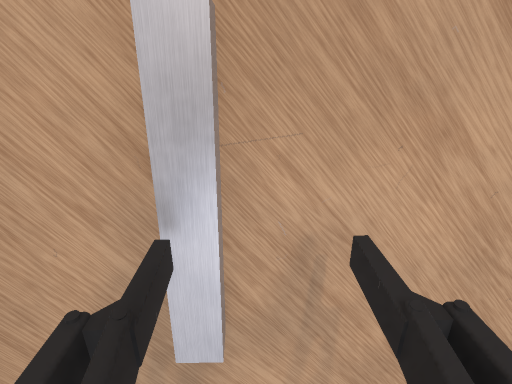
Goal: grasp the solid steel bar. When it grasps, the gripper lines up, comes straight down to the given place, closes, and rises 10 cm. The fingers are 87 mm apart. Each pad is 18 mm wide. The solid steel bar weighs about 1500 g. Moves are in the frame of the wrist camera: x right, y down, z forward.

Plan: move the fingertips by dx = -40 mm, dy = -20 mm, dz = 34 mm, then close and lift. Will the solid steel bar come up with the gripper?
Yes

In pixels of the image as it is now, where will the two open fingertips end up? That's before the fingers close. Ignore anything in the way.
[119, 209] and [266, 206]

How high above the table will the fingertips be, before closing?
8 mm

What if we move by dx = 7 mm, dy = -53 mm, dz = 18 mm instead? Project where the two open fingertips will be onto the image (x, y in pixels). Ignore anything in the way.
[194, 150] and [354, 148]

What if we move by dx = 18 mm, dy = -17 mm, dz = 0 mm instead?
[208, 220] and [387, 217]

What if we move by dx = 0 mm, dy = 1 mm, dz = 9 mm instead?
[177, 254] and [347, 250]

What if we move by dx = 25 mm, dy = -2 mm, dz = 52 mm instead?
[231, 236] and [364, 233]

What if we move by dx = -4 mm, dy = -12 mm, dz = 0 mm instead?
[163, 230] and [342, 226]

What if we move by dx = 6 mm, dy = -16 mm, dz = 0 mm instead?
[184, 221] and [363, 218]

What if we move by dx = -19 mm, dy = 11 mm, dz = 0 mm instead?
[132, 278] and [312, 274]

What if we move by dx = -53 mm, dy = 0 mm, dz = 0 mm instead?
[62, 254] and [243, 250]
